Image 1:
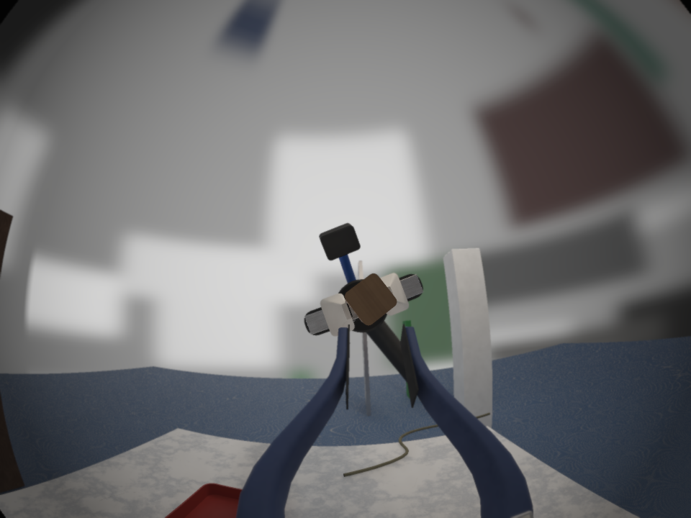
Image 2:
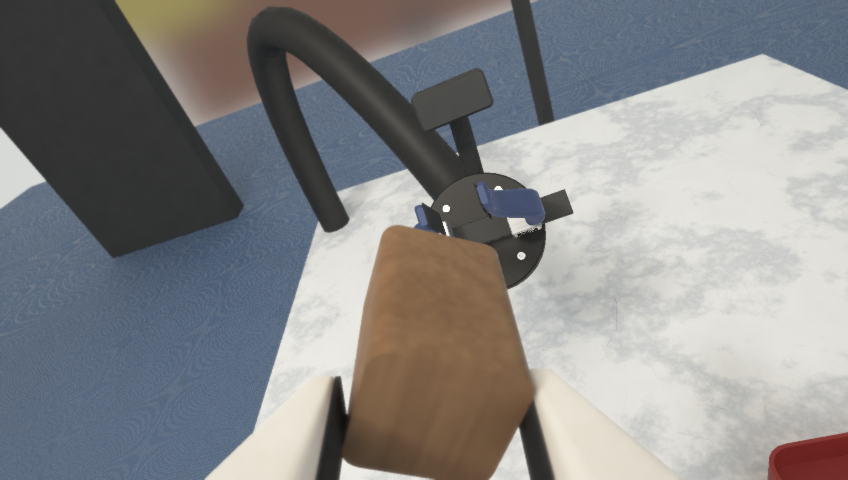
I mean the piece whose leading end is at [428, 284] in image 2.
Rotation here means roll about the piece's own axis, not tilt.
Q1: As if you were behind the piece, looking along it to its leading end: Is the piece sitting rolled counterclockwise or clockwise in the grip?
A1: Clockwise
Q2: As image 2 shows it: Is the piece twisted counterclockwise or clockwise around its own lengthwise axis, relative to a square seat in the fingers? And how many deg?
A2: Clockwise, 17°
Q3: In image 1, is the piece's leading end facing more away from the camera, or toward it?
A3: Toward
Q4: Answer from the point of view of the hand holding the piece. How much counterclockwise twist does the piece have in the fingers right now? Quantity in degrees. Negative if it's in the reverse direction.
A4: -17
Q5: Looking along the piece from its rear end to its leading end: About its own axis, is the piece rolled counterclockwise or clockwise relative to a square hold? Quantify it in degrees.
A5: Clockwise, 17°
